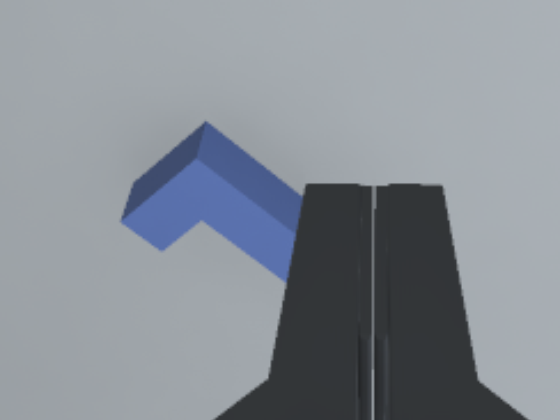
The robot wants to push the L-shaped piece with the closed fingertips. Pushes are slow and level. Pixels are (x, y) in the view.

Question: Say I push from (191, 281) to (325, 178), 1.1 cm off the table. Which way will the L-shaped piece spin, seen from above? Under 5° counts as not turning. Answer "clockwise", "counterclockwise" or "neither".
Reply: counterclockwise
